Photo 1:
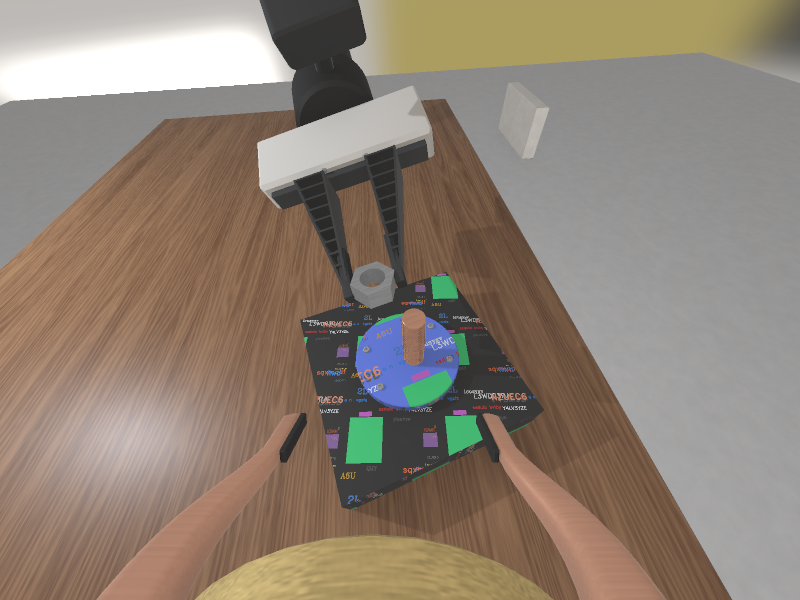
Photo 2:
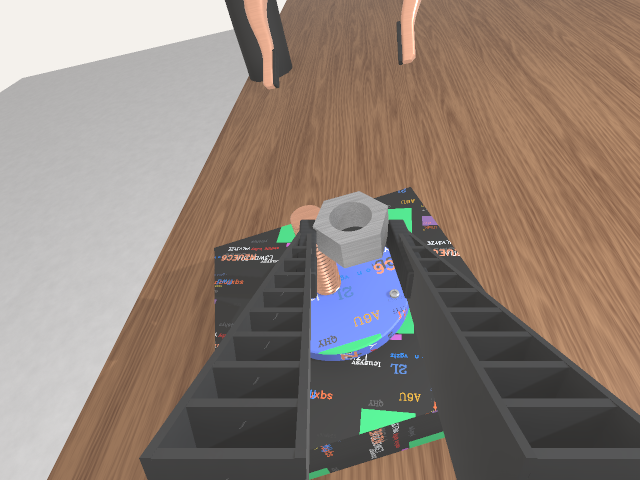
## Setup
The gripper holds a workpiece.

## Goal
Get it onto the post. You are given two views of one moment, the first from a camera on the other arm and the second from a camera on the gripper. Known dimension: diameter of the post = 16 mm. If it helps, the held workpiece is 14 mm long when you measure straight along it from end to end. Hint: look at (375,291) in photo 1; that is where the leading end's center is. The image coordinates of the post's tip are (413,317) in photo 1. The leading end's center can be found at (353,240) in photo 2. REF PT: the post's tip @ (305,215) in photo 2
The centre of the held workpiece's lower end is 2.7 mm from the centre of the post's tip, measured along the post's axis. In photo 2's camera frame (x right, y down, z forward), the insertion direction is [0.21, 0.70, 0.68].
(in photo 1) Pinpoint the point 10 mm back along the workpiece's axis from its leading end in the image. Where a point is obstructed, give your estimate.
(373,281)

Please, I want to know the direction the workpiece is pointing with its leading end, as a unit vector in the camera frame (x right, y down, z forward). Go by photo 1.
[0.08, 0.63, 0.77]

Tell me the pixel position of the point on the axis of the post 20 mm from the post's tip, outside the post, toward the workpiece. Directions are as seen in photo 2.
(294,180)

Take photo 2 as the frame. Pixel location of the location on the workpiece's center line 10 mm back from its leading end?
(351,222)

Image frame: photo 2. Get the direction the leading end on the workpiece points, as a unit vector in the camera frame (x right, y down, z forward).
[0.17, 0.68, 0.71]

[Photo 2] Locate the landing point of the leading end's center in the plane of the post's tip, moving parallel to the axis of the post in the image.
(354,245)

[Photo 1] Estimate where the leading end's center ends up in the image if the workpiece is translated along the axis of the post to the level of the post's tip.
(376,294)

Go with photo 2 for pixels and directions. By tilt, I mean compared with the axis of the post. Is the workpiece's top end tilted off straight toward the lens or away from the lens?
Toward the lens, 2 degrees.

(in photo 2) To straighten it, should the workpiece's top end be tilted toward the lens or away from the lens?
Away from the lens, 2 degrees.

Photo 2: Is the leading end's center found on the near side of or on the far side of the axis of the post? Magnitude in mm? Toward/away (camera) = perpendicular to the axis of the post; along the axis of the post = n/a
27 mm to the near side

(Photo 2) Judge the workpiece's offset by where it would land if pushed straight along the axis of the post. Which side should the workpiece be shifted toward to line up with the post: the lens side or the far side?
the far side

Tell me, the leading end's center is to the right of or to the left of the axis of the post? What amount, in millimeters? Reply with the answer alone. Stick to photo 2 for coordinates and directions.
17 mm right

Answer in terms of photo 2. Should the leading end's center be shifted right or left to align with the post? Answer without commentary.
Left

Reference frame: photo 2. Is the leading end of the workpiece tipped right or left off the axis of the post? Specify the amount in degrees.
2° left
